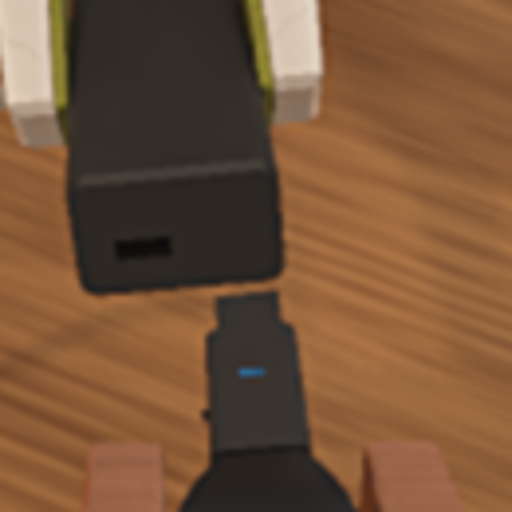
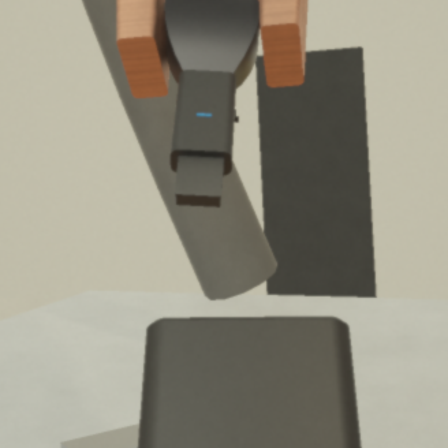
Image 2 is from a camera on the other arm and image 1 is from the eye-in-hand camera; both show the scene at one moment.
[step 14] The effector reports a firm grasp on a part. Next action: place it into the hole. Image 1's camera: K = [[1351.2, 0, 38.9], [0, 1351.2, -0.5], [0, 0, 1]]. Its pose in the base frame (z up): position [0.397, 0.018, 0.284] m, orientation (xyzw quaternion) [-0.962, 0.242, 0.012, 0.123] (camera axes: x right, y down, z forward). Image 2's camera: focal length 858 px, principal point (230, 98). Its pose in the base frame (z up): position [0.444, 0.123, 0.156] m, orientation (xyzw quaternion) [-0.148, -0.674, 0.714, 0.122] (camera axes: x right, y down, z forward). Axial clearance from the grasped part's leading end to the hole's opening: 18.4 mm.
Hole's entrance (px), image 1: (143, 248)
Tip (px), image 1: (247, 302)
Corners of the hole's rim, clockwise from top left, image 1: (113, 241), (170, 235), (173, 256), (116, 261)
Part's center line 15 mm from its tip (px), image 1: (258, 414)
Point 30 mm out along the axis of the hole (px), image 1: (153, 448)
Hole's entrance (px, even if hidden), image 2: (279, 352)
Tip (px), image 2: (198, 200)
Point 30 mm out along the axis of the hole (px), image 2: (272, 161)
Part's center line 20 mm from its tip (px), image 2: (207, 90)
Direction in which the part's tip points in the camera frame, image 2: [-0.04, 0.74, -0.68]
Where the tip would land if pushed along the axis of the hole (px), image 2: (193, 328)
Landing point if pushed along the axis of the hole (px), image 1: (230, 193)
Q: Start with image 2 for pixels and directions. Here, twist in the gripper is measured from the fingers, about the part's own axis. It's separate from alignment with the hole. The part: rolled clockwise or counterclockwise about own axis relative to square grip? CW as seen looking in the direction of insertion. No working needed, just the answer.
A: Counterclockwise
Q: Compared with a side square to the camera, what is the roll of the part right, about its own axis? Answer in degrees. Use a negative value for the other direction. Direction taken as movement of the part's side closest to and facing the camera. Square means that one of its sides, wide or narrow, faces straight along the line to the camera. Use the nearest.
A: -3
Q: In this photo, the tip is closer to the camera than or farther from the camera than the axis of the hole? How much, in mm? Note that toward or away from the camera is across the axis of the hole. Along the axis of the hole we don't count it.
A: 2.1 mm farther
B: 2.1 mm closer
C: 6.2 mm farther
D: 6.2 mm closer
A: D
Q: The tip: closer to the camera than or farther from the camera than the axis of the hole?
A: Closer
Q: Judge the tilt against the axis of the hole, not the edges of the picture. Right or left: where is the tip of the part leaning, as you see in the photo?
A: left
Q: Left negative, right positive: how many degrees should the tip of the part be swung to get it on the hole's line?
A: 2°
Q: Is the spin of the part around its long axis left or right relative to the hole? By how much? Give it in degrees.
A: 3 deg right
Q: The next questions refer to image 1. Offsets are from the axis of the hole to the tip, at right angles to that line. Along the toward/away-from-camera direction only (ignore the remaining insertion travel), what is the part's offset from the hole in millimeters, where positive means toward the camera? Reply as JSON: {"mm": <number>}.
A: {"mm": 6.4}
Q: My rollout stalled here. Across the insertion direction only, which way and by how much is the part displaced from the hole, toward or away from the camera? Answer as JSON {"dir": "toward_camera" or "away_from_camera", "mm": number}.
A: {"dir": "toward_camera", "mm": 6.4}
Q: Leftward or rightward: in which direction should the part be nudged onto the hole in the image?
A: Leftward
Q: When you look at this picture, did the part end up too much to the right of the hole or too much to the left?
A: right
